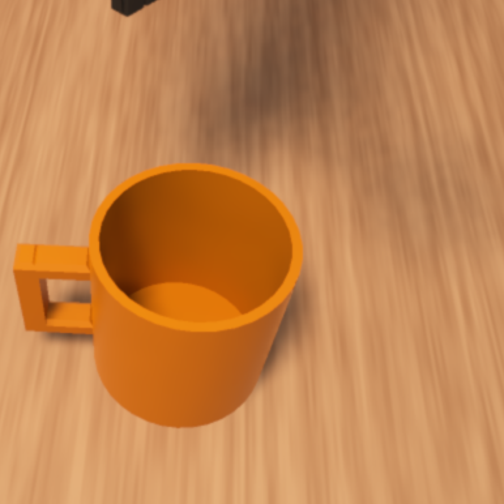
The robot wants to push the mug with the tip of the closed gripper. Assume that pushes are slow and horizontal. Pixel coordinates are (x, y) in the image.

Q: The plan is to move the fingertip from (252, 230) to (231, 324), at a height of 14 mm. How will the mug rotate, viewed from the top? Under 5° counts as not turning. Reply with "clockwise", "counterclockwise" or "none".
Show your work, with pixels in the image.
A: In the image, it goes mostly down.
The center of mass is at (168, 308). Projected to the push's height, it's at (165, 332).
The push's line passes right of the center of mass.
Pushing down, right of the center of mass, turns it clockwise.
Answer: clockwise
